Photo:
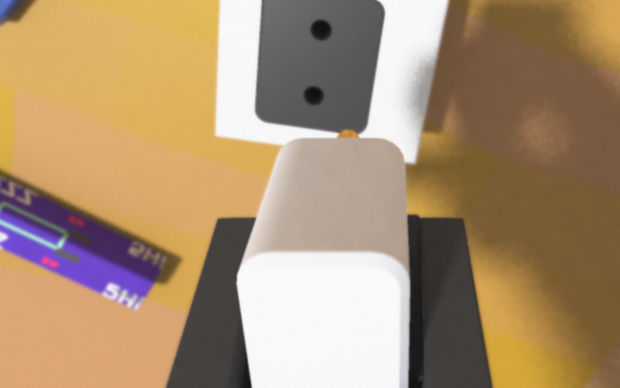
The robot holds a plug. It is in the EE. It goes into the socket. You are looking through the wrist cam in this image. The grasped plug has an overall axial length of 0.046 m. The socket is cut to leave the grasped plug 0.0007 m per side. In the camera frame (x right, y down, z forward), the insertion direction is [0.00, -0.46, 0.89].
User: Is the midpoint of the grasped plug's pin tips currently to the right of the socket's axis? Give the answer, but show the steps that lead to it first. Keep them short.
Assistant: Tip at (350, 184), socket at (317, 63)
Gap along the axis ≈ 59.6 mm
Pushed straight in, it lands at (362, 70)
Its miss has a component of 45.9 px to the right
Scale that way ≈ 3.7 px/mm
Offset = 45.9 / 3.7 = 12.4 mm
Answer: Yes

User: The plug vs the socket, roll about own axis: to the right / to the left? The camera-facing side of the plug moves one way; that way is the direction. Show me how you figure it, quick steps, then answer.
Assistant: Across its tip, its midline runs from (338, 184) to (361, 184)
Matched to the socket, that would run from (338, 182) to (361, 185)
So it's rolled about 9° to the left
Answer: Left

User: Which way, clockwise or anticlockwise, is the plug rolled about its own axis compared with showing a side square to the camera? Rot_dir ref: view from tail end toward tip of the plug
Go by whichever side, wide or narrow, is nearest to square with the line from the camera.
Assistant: Anticlockwise
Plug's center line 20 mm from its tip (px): (342, 249)
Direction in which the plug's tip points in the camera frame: [0.00, -0.46, 0.89]
